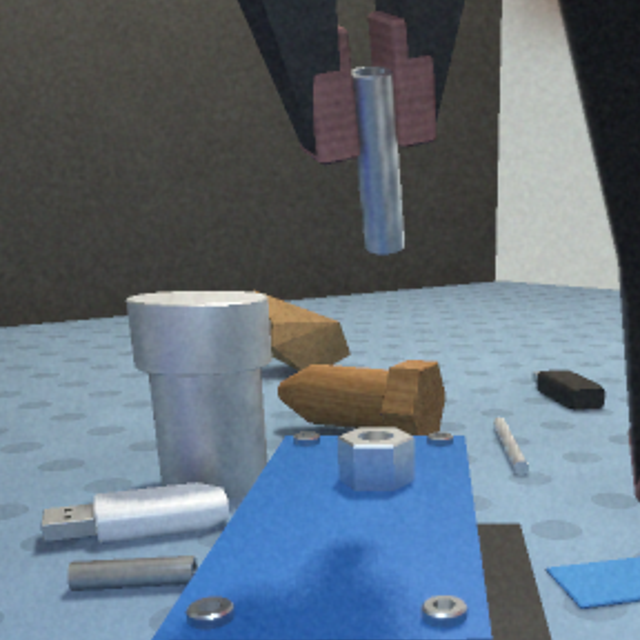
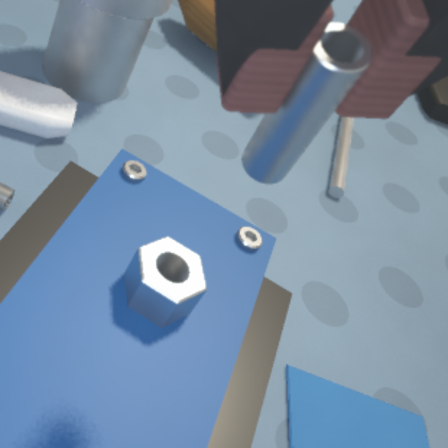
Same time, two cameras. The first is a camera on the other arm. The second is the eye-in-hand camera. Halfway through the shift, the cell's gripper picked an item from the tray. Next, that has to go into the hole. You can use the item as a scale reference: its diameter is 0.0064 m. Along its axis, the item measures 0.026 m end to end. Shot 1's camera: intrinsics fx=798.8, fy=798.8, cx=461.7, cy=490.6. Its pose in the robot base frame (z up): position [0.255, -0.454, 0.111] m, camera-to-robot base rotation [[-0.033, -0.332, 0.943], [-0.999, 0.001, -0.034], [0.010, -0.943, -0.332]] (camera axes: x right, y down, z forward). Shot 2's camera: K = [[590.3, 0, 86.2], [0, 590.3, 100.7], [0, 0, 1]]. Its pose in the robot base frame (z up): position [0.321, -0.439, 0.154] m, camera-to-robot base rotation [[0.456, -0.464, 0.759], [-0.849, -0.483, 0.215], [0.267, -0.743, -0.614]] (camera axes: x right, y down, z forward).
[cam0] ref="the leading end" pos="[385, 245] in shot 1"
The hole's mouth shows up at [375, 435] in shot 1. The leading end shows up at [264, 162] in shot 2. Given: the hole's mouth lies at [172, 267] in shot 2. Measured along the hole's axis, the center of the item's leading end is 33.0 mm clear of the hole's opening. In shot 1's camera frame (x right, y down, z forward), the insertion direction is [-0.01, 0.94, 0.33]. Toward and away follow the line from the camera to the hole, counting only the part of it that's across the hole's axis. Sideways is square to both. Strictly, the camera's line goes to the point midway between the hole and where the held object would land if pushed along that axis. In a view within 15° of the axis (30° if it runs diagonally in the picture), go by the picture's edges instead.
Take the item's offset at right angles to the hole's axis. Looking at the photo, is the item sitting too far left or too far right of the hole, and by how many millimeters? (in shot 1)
Too far right, 2.3 mm
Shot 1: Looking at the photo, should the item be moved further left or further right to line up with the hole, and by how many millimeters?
Further left, 2.3 mm
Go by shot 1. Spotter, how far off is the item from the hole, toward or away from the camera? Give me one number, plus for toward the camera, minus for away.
+4.8 mm
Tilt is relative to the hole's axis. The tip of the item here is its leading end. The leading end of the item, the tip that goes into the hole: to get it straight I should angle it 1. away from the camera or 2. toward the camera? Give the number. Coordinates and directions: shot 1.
2
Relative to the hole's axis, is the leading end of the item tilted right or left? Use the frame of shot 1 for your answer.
Right
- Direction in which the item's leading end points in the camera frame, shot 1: [0.02, 0.76, 0.65]
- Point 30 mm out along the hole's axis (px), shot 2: [246, 150]
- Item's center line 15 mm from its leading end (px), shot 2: [304, 103]
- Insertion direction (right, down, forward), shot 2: [-0.27, 0.74, 0.61]
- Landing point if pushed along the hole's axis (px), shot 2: [177, 294]
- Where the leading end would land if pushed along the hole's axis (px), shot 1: [389, 442]
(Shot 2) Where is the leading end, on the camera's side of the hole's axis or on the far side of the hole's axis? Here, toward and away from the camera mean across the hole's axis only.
Camera's side
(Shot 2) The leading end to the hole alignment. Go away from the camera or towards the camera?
Away
